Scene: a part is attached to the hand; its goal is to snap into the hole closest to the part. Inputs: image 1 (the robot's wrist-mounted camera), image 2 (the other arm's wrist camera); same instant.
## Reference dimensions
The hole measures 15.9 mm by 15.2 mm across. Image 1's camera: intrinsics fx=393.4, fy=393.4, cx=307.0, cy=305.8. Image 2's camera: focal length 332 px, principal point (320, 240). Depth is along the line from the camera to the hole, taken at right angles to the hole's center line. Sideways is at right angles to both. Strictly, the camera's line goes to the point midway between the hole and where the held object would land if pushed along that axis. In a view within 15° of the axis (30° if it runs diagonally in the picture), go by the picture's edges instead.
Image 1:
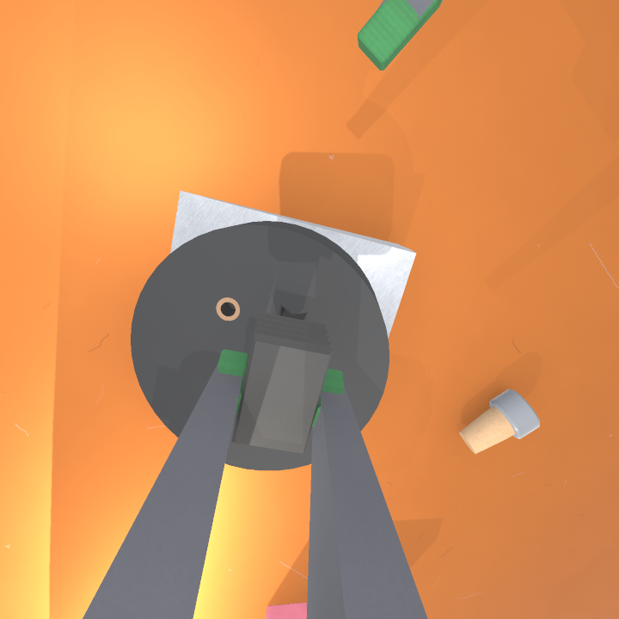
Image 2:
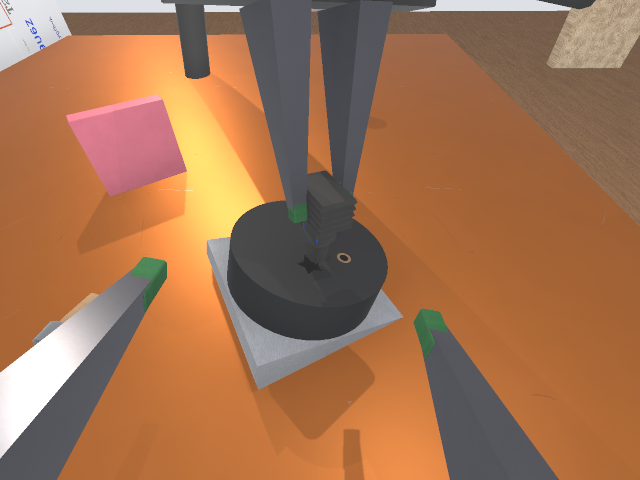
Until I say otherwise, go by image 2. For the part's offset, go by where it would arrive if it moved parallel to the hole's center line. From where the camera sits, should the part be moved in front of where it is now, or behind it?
in front

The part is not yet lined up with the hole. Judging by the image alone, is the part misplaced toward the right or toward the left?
Toward the right

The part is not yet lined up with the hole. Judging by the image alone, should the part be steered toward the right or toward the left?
Toward the left

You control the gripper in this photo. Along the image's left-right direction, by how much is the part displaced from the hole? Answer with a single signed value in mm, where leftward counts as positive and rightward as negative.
-2.5 mm

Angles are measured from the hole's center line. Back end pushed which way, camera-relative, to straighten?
Away from the camera.

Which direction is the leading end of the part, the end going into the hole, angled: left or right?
right
